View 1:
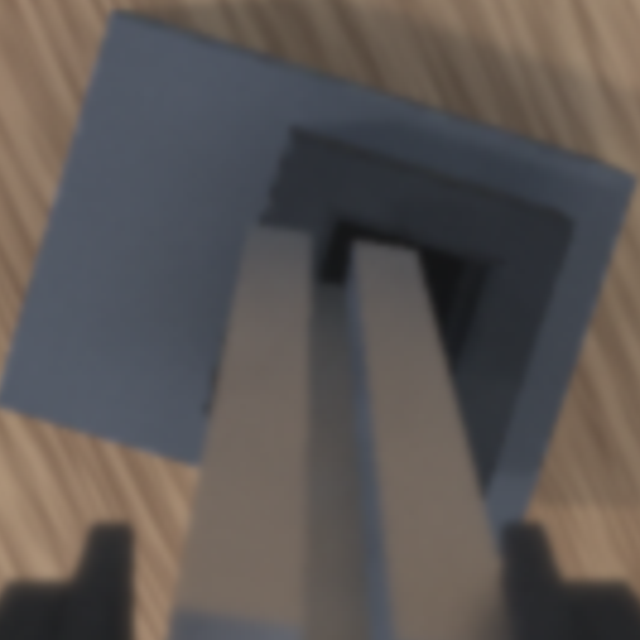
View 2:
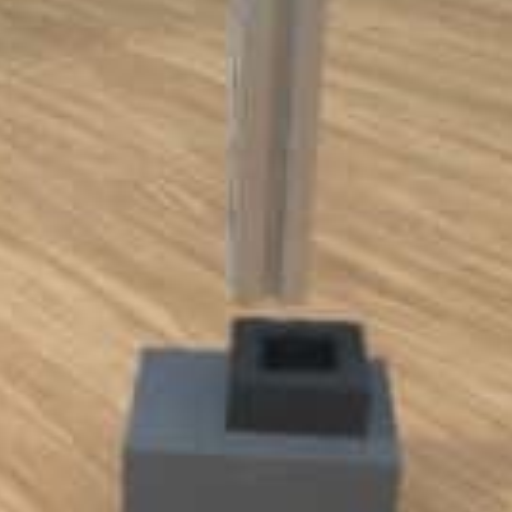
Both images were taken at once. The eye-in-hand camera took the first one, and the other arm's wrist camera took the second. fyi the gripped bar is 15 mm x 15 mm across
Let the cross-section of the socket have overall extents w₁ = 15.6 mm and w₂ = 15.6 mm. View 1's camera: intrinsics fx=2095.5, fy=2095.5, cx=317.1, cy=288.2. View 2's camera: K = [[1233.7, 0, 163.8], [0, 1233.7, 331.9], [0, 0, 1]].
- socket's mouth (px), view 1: (390, 319)
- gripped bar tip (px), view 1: (318, 318)
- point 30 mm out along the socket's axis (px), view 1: (412, 374)
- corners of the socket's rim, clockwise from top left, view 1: (337, 218), (491, 266), (441, 418), (288, 371)
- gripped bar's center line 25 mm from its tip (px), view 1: (318, 384)
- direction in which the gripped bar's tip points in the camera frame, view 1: [0.00, -0.19, 0.98]
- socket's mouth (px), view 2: (298, 350)
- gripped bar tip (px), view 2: (265, 288)
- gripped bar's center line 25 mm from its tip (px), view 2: (270, 177)
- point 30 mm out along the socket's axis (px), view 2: (307, 219)
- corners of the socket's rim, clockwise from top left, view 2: (261, 330), (333, 334), (336, 370), (260, 367)
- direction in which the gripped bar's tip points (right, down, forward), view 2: [0.00, 0.85, 0.53]
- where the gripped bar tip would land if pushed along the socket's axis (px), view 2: (262, 348)
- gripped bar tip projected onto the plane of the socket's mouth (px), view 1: (314, 296)
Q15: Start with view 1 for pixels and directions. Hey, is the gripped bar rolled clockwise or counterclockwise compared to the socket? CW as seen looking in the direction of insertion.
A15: counterclockwise
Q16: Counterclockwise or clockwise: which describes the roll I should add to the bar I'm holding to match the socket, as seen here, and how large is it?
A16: Clockwise, 8°.
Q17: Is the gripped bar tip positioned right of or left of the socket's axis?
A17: left
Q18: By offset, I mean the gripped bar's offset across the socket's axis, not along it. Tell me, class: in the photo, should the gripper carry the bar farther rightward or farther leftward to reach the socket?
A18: It should carry it farther rightward.
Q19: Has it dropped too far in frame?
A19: No
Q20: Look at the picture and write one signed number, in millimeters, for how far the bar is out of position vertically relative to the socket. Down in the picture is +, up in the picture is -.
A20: -2 mm
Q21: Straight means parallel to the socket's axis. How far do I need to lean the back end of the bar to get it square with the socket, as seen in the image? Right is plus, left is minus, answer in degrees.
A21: 2°
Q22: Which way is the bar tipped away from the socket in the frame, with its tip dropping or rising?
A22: rising
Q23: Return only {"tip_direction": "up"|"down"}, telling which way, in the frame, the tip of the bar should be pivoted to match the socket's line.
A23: {"tip_direction": "down"}
